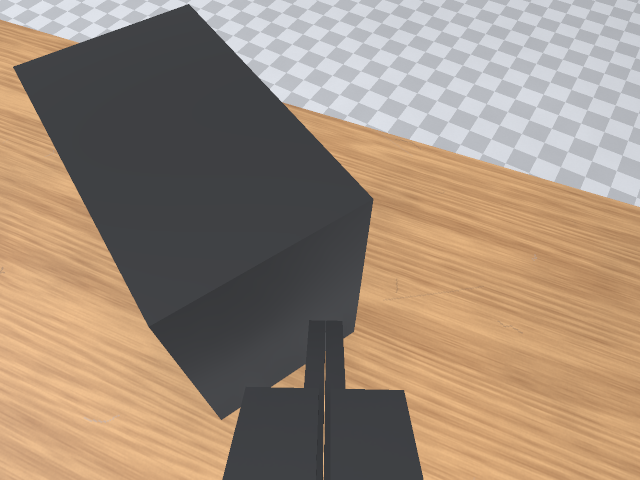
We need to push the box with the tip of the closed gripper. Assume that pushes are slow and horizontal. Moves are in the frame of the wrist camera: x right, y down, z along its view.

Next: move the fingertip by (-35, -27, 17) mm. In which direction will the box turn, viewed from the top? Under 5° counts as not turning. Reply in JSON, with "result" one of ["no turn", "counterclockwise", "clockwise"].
{"result": "clockwise"}

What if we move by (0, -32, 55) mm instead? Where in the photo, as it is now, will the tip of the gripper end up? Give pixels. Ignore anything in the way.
(323, 235)
